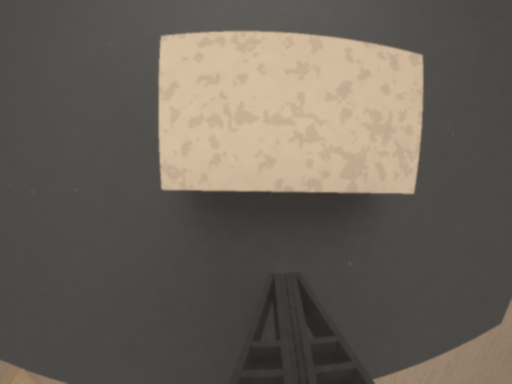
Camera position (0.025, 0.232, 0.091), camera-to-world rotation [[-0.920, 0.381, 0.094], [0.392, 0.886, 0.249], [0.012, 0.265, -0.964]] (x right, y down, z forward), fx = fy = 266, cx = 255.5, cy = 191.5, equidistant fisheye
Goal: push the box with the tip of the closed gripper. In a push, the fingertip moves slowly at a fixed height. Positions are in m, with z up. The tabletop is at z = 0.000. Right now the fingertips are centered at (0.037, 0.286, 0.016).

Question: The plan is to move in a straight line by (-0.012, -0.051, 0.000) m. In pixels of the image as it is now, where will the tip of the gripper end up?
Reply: (257, 131)

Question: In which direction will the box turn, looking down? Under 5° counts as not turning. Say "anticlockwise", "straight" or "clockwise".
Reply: clockwise

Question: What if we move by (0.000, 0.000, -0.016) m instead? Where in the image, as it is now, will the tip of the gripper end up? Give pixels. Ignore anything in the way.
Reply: (279, 262)

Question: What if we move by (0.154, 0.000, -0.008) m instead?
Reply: (41, 335)

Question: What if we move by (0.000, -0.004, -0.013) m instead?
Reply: (276, 259)

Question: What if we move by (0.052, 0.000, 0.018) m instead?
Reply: (145, 355)

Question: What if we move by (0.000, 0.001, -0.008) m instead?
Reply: (282, 275)

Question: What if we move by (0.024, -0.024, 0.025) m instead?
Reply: (167, 299)
